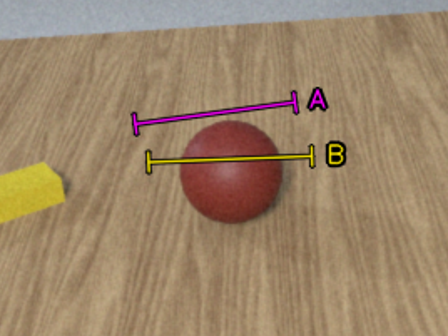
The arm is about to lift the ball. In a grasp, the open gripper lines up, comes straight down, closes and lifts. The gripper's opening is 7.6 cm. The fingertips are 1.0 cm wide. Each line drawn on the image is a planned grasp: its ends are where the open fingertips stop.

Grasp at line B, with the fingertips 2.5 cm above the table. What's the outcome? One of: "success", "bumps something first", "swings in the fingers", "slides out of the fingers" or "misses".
success
